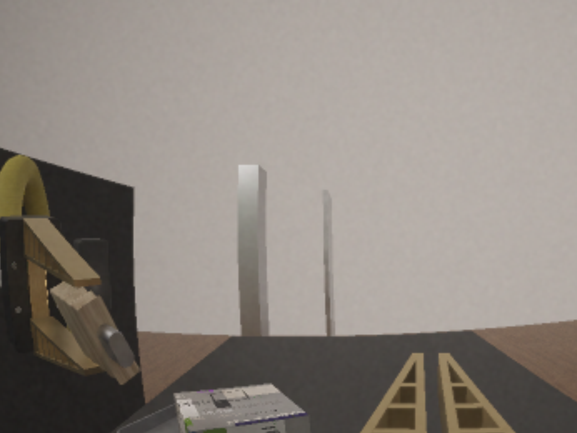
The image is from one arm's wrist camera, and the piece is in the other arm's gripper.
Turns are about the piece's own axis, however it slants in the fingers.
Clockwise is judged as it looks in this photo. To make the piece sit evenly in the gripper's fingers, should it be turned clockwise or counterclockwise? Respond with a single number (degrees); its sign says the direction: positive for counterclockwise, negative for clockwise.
-24
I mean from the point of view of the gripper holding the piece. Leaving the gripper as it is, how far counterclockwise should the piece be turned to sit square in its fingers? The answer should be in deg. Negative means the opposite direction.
24
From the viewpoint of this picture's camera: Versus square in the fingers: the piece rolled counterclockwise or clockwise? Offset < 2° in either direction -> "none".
Counterclockwise
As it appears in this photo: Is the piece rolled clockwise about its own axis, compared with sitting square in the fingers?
No
